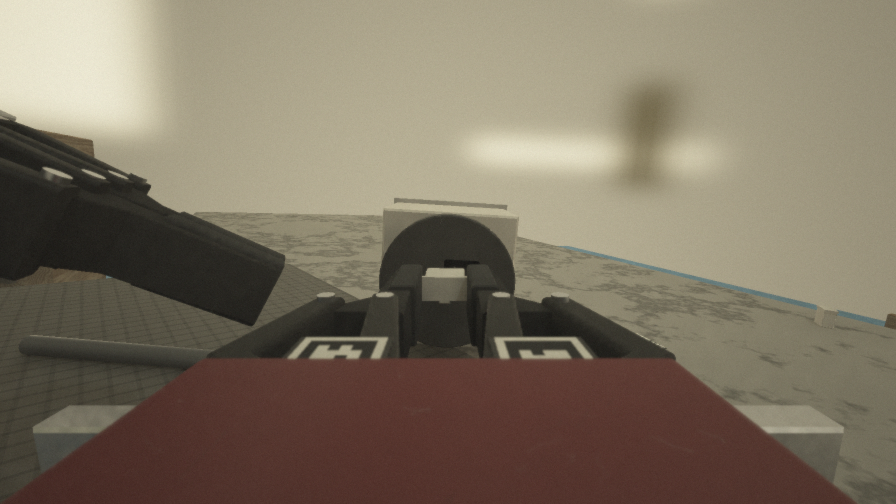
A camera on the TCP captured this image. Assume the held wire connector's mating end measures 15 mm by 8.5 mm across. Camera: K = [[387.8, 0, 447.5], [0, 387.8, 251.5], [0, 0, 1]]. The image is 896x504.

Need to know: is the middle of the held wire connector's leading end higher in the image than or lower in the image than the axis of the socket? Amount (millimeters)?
Lower, 0.4 mm
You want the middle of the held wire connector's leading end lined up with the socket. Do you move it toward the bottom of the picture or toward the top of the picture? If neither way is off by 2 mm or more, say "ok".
ok
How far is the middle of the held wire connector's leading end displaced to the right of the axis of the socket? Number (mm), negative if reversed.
-6.8
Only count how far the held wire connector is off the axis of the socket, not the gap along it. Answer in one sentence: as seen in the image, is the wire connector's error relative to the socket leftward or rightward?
Its error is leftward.
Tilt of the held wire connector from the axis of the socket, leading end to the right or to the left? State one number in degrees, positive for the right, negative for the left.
1
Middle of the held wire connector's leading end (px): x=445, y=278
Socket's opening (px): x=461, y=270
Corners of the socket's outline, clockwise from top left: x=444, y=259, x=480, y=261, x=478, y=281, x=443, y=279
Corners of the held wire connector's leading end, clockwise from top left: x=427, y=268, x=464, y=268, x=464, y=288, x=427, y=288
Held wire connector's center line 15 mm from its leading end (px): x=444, y=289
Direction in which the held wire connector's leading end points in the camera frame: [0.02, -0.20, 0.98]
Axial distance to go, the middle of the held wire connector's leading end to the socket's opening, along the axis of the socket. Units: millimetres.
Hard to tell when looking along the axis: roughly 1 to 18 mm. A side view would settle it.
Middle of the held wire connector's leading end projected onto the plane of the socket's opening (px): x=445, y=271
